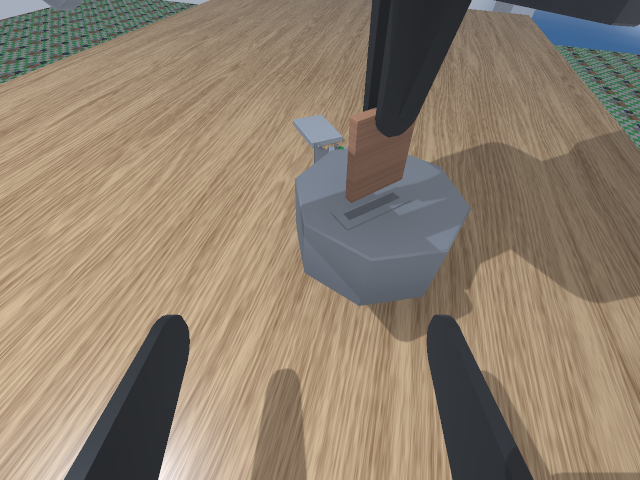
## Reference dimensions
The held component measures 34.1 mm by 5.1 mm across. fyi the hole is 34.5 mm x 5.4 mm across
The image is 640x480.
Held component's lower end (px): (374, 188)
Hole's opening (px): (372, 204)
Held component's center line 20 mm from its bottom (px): (379, 155)
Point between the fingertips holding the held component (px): (385, 130)
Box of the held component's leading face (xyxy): [345, 174, 401, 203]
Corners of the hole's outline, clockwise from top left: (343, 213), (393, 191), (399, 197), (349, 219)
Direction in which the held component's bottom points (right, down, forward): [0.02, 0.65, 0.76]
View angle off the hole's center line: 49°
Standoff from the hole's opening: 7.2 mm
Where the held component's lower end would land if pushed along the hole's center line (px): (372, 198)
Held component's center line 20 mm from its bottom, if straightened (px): (381, 155)
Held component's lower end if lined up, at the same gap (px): (374, 194)
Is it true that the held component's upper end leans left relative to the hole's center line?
Yes
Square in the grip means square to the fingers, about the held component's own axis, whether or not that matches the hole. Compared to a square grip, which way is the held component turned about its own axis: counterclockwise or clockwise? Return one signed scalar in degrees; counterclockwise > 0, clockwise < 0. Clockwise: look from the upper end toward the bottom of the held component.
0
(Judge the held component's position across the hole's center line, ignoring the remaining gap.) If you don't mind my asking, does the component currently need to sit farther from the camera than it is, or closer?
closer
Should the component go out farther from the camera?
No
